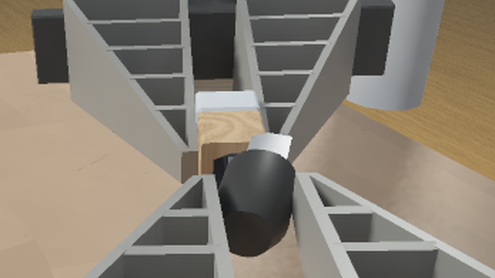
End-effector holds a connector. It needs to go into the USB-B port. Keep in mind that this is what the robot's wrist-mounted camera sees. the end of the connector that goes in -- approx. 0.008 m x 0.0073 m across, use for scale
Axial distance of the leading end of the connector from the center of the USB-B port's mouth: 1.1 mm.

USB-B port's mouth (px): (233, 173)
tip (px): (268, 152)
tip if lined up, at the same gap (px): (234, 176)
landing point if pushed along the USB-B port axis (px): (268, 149)
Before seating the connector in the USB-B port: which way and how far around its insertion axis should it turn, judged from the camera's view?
counterclockwise 5.4°
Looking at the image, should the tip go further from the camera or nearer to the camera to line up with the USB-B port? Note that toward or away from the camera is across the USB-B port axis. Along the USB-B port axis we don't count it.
further
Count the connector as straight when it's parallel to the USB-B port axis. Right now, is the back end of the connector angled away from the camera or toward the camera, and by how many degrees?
Toward the camera, 6.5 degrees
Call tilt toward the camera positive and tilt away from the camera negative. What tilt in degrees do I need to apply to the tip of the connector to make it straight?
+6.5°
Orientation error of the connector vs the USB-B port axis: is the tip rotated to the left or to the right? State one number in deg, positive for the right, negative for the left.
13.0
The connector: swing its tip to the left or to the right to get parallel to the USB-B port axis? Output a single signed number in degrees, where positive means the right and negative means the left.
-13.0
